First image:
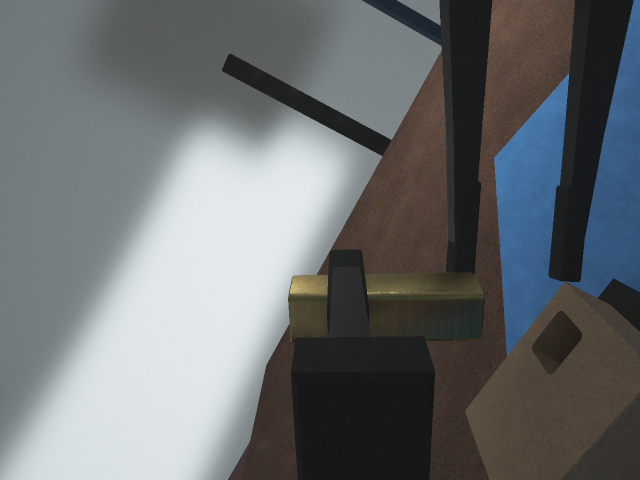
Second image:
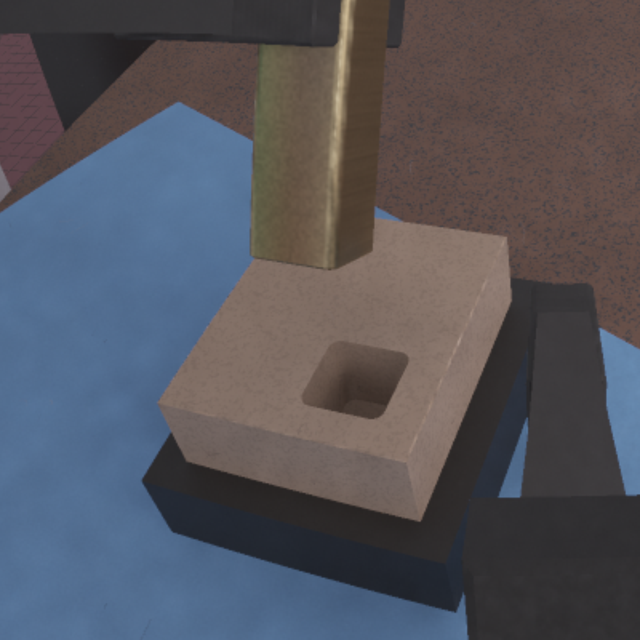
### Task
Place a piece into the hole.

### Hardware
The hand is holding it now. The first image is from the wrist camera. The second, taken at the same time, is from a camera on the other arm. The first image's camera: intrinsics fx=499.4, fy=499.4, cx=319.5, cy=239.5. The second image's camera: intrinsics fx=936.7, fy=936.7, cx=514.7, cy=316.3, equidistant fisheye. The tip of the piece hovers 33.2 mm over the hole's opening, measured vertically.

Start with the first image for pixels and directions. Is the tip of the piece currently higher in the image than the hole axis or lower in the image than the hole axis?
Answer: lower

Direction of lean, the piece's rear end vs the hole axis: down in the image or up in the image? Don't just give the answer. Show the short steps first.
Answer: Tip at (476, 305)
50 mm back along its center line: (327, 307)
If it were straight, that would be at (344, 239)
The difference has a component of 70.5 px down in the image
At about 3.03 px/mm, that's 70.5 / 3.03 = 23.3 mm
Its rear end leans asin(23.3 / 50) = 28° that way, so its tip points up in the image
Final answer: down

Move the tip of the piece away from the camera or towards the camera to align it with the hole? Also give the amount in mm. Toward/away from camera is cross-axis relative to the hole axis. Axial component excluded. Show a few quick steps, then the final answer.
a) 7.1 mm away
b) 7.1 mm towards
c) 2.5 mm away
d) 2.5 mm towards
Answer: The first image: tip at (476, 305), hole at (555, 341)
The second image: tip at (312, 254), hole at (355, 378)
Let g be the gap along the axis, d the offset away from the first image's camera, and s the offset downward in the first image
s ≈ 0.9 mm
In the first image it looks 25.9 mm out along the axis: 0.82 g + 0.57 d = 25.9
In the second image it looks -2.1 mm across the axis (right is positive): 0.96 d + 0.28 s = -2.1
Solving: g = 33.3 mm, d = -2.5 mm
Final answer: c

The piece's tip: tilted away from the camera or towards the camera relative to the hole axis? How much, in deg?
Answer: towards, 10°
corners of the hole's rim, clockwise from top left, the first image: (560, 308), (584, 335), (550, 377), (530, 347)
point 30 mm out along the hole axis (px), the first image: (482, 305)
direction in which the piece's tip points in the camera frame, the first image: [1.00, -0.02, -0.04]
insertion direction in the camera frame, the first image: [0.89, 0.44, 0.13]
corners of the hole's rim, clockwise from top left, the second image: (332, 339), (412, 354), (380, 421), (297, 403)
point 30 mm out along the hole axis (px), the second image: (327, 269)
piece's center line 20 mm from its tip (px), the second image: (317, 145)
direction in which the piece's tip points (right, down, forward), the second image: [-0.09, 0.95, 0.29]
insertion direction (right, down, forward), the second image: [0.05, 0.71, 0.71]
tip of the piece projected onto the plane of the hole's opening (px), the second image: (344, 375)
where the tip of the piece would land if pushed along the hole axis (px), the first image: (558, 346)

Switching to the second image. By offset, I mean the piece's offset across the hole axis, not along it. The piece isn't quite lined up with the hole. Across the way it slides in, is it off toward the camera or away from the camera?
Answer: away

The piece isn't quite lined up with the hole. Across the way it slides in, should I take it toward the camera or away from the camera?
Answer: toward
